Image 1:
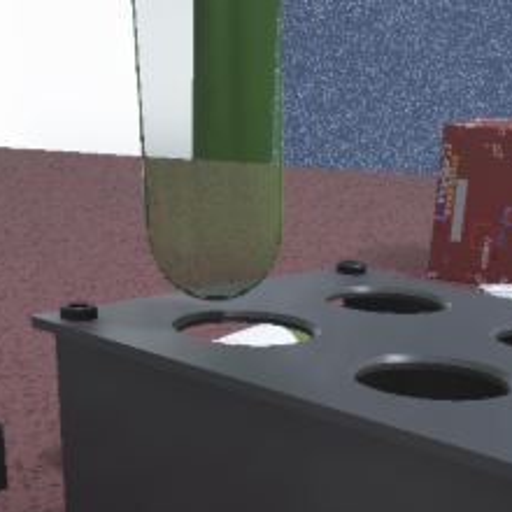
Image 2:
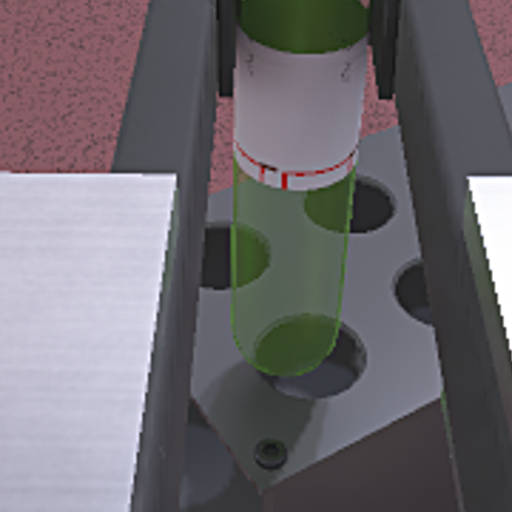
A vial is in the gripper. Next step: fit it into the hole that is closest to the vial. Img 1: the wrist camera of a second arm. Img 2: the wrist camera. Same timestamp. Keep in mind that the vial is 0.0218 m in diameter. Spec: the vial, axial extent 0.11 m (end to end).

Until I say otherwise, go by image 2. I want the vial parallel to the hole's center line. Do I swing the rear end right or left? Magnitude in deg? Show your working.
Bottom at (282, 356)
50 mm back along its center line: (294, 171)
If it were straight, that would be at (288, 161)
The difference has a component of 6.5 px right
At about 5.55 px/mm, that's 6.5 / 5.55 = 1.2 mm
Its rear end leans asin(1.2 / 50) = 1° that way, so its bottom points left
Final answer: 1° left

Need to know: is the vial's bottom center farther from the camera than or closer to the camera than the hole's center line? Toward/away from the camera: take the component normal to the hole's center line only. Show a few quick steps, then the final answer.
Image 2: bottom at (282, 356), hole at (309, 354)
Image 1: bottom at (217, 298), hole at (246, 326)
Let g be the gap along the axis, d the offset away from image 2's camera, and s the offset to the right in image 2
s ≈ -5.5 mm
In image 2 it looks -0.7 mm out along the axis: 0.69 g + 0.72 d + 0.01 s = -0.7
In image 1 it looks 4.3 mm out along the axis: 0.98 g + 0.04 d - 0.22 s = 4.3
Solving: g = 3.3 mm, d = -4.1 mm
Final answer: closer

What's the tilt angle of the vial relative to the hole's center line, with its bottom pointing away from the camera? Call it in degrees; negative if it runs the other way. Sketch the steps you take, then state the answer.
Bottom at (282, 356)
50 mm back along its center line: (294, 171)
If it were straight, that would be at (288, 161)
The difference has a component of 9.7 px closer to the camera
At about 3.33 px/mm, that's 9.7 / 3.33 = 2.9 mm
Its rear end leans asin(2.9 / 50) = 3° that way, so its bottom points farther from the camera
Final answer: 3
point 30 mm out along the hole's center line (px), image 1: (252, 120)
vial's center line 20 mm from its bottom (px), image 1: (212, 165)
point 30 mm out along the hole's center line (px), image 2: (314, 246)
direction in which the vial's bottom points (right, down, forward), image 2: [-0.03, 0.81, 0.59]
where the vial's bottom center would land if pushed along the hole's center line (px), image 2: (282, 367)
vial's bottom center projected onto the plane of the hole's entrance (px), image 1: (216, 318)
